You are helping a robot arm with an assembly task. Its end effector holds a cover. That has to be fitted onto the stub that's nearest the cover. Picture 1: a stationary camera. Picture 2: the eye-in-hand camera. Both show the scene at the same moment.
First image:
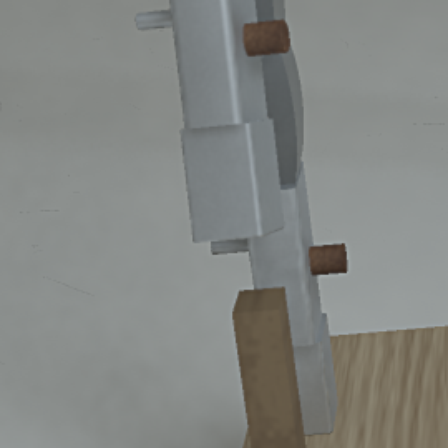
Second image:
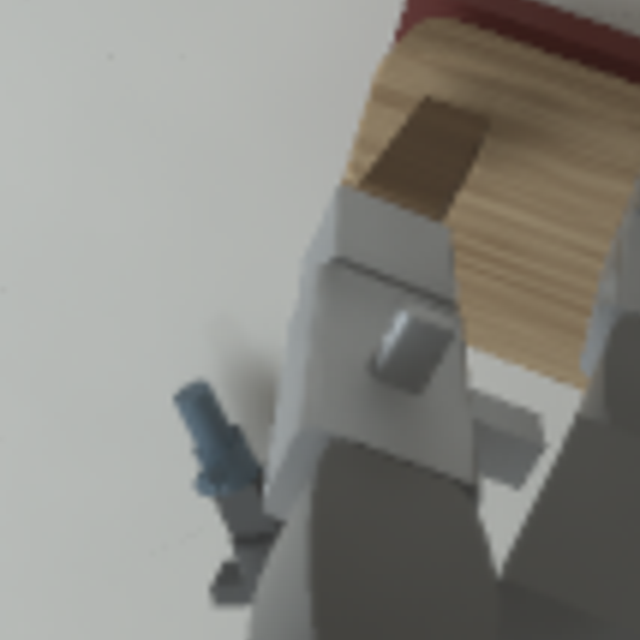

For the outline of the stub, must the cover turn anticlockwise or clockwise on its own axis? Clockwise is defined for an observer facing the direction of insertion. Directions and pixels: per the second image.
anticlockwise
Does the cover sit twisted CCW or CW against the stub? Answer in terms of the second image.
It sits twisted 8° CW.
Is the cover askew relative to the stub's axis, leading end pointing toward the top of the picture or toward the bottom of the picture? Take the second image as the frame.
up
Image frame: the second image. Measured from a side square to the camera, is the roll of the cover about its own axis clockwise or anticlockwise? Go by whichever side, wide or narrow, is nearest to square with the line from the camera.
clockwise
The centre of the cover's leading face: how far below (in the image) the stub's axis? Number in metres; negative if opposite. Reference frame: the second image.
-0.0015
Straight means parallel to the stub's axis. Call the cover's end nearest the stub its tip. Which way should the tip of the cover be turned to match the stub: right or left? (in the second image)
Right
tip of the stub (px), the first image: (258, 300)
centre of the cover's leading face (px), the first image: (239, 235)
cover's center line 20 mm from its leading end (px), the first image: (225, 110)
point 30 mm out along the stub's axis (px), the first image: (234, 121)
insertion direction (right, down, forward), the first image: [0.09, 0.94, 0.33]
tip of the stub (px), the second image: (390, 222)
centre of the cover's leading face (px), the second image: (376, 246)
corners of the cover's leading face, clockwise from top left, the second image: (339, 181), (454, 228), (412, 308), (300, 264)
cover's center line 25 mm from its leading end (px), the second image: (374, 360)
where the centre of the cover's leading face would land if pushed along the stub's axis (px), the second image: (398, 212)
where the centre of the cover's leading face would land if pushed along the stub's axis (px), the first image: (248, 299)
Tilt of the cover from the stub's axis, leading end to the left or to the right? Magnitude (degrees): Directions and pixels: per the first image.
1° left
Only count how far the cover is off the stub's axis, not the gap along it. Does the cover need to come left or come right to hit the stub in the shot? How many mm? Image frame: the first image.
Right, 1.6 mm
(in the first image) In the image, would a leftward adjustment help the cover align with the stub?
No
